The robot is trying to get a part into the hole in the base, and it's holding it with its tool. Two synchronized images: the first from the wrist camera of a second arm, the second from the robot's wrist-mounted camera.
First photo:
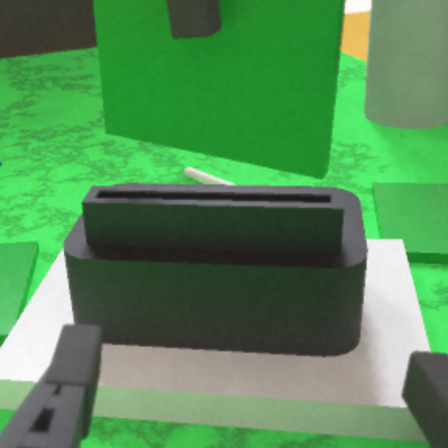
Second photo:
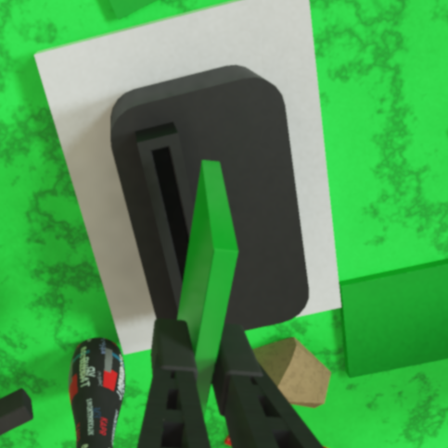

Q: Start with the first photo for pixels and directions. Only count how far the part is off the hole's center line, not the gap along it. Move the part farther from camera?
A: No
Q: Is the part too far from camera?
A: Yes
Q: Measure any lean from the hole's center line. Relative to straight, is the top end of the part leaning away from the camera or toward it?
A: It leans 6 degrees toward the camera.
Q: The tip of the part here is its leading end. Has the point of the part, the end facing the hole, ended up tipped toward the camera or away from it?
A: Away from it
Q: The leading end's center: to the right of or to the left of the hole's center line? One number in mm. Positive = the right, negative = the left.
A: +0.2
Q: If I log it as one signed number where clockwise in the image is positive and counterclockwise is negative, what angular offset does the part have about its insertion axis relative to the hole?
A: 19°
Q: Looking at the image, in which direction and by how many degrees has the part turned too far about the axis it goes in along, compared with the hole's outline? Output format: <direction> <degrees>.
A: clockwise 19
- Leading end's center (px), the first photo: [210, 151]
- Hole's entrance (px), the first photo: [210, 196]
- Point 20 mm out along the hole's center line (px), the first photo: [209, 127]
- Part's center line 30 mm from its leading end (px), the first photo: [210, 44]
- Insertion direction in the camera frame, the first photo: [0.05, 0.88, 0.47]
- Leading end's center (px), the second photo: [193, 267]
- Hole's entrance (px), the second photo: [183, 250]
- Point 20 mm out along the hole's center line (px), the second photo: [191, 281]
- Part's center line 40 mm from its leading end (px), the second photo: [198, 358]
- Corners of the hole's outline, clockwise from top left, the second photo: [151, 151], [168, 147], [210, 335], [195, 339]
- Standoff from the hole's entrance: 12.6 mm
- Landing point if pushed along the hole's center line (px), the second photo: [187, 249]
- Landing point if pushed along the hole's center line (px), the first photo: [211, 193]
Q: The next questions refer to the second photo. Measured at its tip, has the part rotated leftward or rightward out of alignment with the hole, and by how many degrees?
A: Rightward, 6°
